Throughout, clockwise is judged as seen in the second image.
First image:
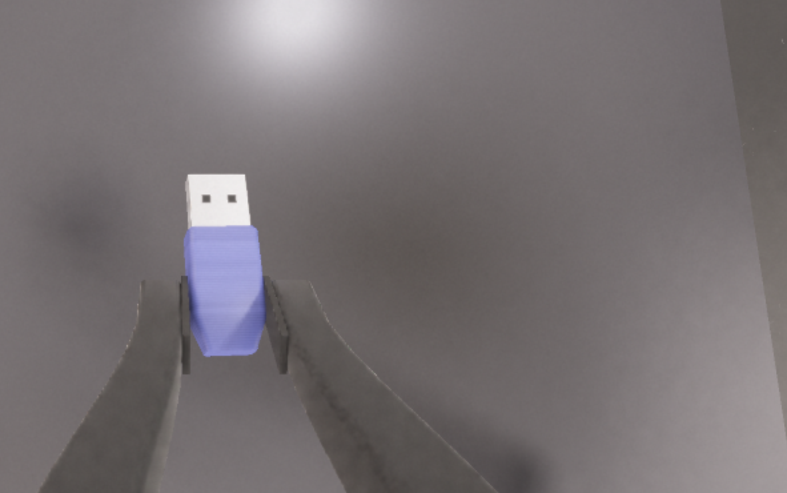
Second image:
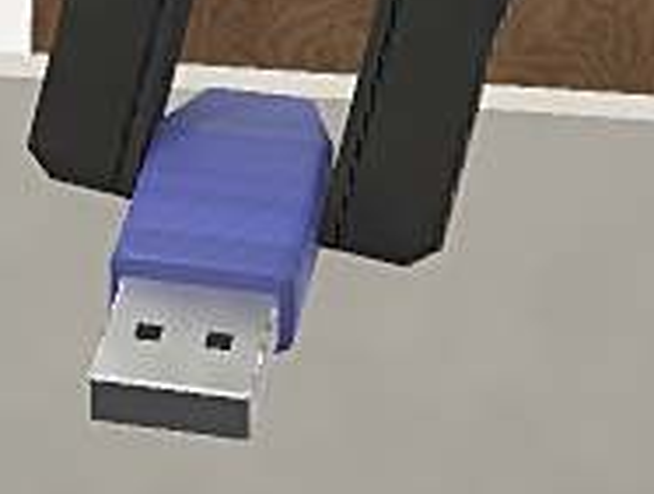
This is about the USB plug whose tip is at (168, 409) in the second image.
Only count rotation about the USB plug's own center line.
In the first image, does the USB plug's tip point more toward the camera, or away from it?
away
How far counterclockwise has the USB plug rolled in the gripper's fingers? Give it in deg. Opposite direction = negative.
7
